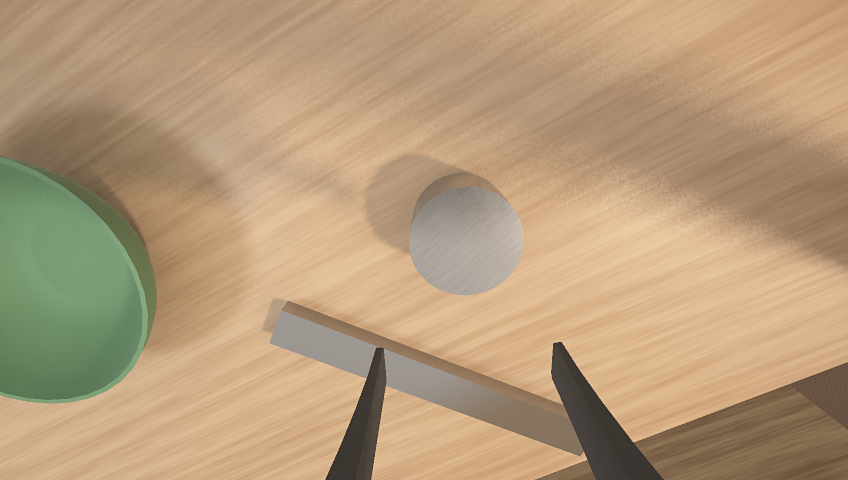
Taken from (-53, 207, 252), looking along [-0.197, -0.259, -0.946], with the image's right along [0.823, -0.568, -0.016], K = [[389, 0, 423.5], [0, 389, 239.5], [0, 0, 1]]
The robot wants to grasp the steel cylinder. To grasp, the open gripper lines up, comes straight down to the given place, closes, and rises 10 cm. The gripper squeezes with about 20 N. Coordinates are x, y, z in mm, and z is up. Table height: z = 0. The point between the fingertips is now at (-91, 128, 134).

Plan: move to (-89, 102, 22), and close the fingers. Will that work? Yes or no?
No

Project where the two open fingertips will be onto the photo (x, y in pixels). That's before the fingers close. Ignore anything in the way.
(430, 282) and (523, 278)

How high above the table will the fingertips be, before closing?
22 mm
